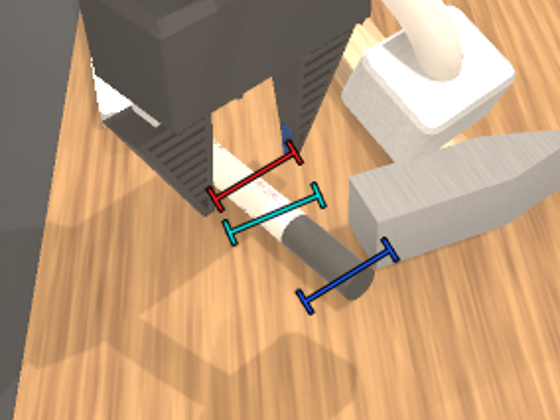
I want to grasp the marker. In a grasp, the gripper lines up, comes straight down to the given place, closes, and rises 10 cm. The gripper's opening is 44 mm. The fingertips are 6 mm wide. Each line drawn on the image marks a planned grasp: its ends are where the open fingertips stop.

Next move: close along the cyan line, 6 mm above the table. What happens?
It's held firmly, and lifts cleanly.
